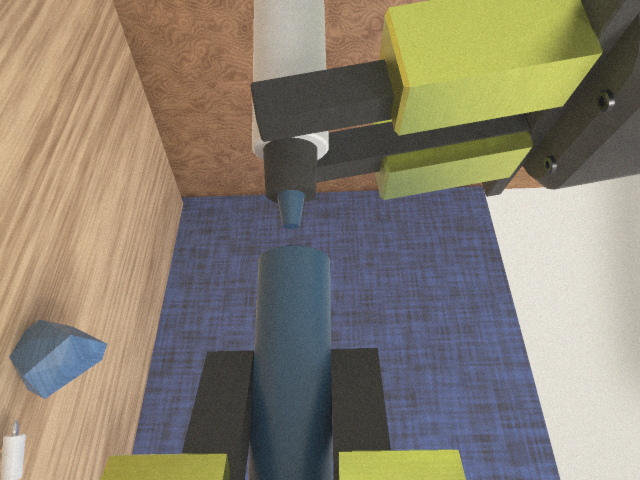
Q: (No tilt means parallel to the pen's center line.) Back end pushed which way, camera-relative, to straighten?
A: Away from the camera.
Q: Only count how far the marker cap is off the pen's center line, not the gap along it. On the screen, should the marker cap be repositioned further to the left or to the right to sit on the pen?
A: It should be repositioned further to the left.
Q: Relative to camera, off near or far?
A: Far
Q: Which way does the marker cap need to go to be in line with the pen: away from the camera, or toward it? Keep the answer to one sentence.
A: It needs to go toward the camera.
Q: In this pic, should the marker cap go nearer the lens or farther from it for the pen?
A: Nearer
